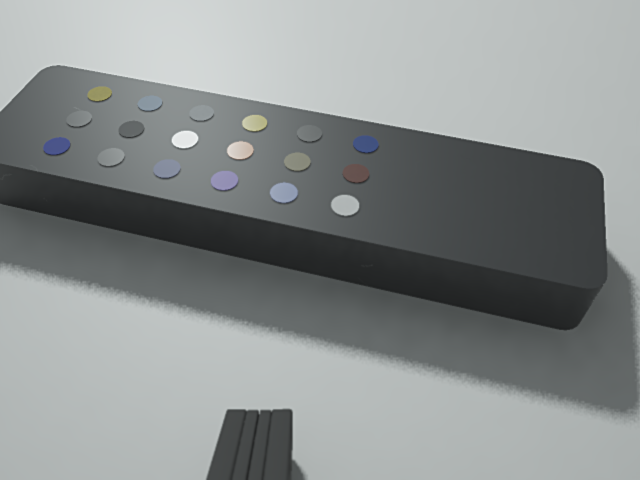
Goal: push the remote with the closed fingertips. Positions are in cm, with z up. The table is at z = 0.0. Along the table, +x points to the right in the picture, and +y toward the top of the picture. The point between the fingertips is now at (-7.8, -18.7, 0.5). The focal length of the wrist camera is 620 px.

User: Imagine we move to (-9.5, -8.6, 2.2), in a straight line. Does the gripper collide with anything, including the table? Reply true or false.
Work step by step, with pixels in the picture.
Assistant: Path of the gripper's tip: (259, 430) to (218, 75)
Height above the table: 0.5 cm to 2.2 cm
After 4.7 cm, a finger hits the remote at (262, 221).
Answer: true

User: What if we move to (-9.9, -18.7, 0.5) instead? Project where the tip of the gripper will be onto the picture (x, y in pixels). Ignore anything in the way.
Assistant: (159, 429)

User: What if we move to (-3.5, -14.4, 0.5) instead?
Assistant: (435, 268)

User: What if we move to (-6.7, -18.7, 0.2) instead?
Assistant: (308, 436)
